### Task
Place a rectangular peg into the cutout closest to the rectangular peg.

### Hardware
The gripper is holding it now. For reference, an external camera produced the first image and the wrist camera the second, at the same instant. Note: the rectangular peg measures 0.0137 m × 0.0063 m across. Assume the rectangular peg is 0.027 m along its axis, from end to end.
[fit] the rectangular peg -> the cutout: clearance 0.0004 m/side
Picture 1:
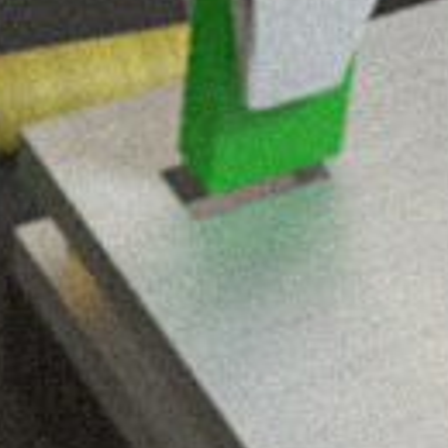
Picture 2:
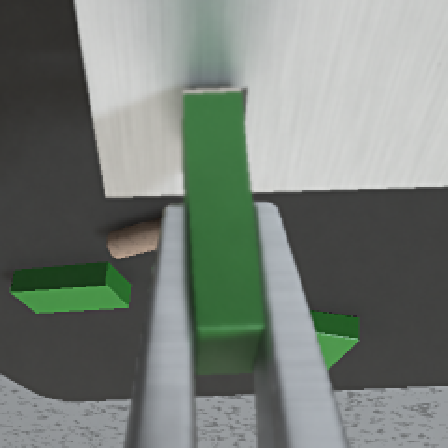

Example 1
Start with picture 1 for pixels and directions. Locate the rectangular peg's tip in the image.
(259, 155)

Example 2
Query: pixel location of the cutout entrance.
(245, 173)

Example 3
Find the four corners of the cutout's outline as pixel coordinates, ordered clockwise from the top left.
(157, 171), (295, 128), (333, 176), (193, 221)

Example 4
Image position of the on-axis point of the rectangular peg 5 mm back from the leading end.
(264, 115)

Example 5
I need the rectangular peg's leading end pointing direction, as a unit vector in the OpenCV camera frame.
[-0.07, 0.69, 0.72]

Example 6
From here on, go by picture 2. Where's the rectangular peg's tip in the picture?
(209, 126)

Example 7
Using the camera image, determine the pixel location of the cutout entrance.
(213, 125)

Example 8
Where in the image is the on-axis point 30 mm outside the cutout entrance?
(229, 374)

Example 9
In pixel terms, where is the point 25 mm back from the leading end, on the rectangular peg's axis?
(225, 333)

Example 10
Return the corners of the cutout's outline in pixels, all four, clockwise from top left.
(183, 89), (248, 87), (241, 157), (183, 159)

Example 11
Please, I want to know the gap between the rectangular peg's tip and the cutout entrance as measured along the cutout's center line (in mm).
1.2 mm

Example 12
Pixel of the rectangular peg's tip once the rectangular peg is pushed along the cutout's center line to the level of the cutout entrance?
(209, 117)

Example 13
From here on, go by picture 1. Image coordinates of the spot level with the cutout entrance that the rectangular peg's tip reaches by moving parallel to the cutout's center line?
(258, 164)

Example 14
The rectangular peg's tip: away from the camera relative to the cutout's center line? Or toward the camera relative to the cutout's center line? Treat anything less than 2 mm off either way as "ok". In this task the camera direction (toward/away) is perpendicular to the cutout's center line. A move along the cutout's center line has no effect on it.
ok
